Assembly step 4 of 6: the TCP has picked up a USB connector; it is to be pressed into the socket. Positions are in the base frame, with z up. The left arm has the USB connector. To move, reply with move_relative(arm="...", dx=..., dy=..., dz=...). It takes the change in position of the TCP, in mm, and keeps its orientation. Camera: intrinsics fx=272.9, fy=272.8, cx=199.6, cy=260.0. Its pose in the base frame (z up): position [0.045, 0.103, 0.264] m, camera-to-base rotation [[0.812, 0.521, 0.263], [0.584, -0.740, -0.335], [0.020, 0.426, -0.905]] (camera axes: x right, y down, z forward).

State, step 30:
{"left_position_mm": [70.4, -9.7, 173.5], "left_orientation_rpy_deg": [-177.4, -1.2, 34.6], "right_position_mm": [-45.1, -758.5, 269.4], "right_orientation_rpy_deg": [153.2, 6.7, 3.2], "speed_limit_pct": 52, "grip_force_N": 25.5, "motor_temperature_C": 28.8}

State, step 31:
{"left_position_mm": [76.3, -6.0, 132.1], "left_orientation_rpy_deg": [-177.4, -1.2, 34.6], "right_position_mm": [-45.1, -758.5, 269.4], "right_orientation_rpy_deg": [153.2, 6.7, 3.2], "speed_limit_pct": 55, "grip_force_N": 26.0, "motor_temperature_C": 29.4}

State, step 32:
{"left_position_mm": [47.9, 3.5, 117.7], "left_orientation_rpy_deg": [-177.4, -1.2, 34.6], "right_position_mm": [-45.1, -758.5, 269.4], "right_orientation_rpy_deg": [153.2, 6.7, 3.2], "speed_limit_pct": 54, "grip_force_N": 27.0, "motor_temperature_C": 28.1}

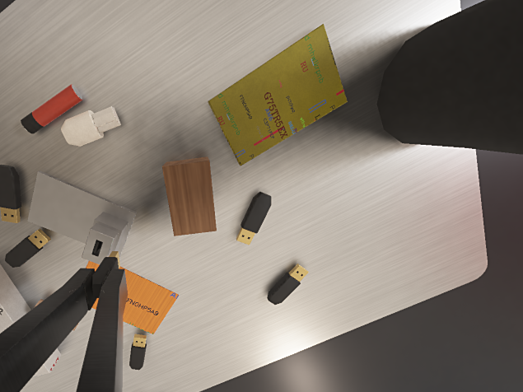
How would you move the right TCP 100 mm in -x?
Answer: move_relative(arm="right", dx=-100.0, dy=0.0, dz=0.0)
